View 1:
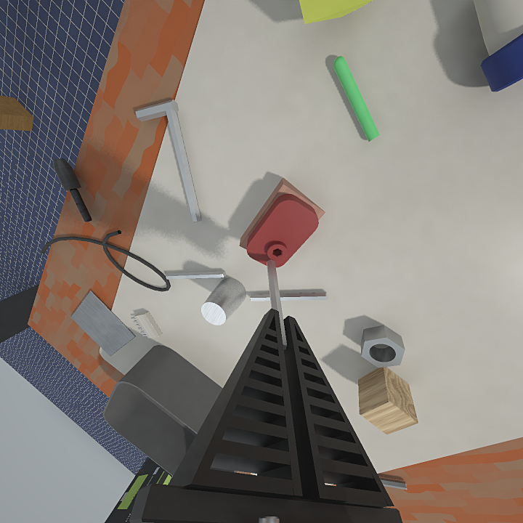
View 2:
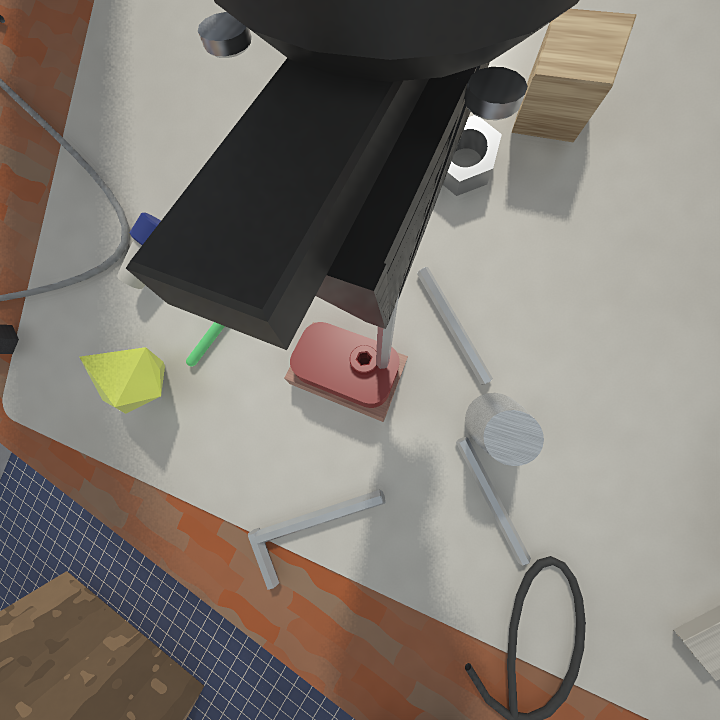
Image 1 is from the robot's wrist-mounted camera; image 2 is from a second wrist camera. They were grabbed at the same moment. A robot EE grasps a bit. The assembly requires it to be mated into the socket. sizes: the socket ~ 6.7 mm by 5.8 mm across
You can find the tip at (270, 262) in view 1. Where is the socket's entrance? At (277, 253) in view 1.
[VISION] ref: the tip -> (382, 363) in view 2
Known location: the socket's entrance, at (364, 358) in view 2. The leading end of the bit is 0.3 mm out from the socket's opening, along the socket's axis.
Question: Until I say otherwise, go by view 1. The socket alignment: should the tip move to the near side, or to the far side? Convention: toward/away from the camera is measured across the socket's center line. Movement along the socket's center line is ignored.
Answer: near side
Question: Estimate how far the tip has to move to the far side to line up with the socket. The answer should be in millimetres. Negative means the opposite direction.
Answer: -7
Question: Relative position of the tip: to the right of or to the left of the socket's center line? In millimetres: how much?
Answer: 5 mm left
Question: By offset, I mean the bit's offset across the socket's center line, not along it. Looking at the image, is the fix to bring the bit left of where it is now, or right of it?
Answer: The fix is to bring it right.
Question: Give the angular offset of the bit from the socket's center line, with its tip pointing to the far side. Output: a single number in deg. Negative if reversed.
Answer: -2.3
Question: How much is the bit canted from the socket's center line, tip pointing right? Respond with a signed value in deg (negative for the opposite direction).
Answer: -3.0
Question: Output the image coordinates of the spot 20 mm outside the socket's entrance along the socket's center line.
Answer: (278, 272)
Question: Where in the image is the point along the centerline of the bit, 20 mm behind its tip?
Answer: (273, 283)
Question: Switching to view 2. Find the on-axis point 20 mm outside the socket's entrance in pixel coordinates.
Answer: (362, 340)
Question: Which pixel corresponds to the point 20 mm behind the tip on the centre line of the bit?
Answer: (384, 343)
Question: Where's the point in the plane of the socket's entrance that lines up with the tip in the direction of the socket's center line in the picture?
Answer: (382, 363)
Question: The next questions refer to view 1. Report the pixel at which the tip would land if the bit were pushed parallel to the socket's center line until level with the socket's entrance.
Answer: (270, 262)
